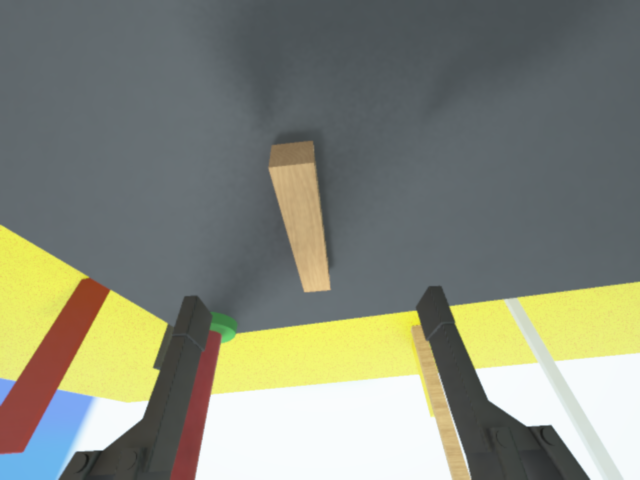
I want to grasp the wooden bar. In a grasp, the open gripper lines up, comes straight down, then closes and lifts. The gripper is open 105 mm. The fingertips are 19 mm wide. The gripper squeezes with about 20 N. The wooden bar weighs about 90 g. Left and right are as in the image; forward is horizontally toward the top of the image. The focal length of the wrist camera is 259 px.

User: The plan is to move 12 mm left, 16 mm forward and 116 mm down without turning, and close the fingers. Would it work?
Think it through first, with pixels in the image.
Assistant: Open fingertips: (219, 148) and (364, 144)
Their height above the table: 5 mm
Way in: clear.
The fingers overlap it by 24 mm from their tips.
Width at the pads: 31 mm
Once gripped, the pads press on it head-on.
Weight: about 90 g
Center of mass: (307, 233), 83 mm horizontally from the middle of where it's gripped
The pads can hold that.
Answer: Yes.

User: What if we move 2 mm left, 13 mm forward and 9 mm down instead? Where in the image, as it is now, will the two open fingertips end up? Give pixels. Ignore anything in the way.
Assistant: (197, 274) and (419, 266)

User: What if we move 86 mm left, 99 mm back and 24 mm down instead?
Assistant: (147, 337) and (275, 332)

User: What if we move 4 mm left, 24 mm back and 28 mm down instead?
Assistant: (223, 281) and (390, 275)

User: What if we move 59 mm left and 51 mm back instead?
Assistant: (138, 346) and (306, 339)
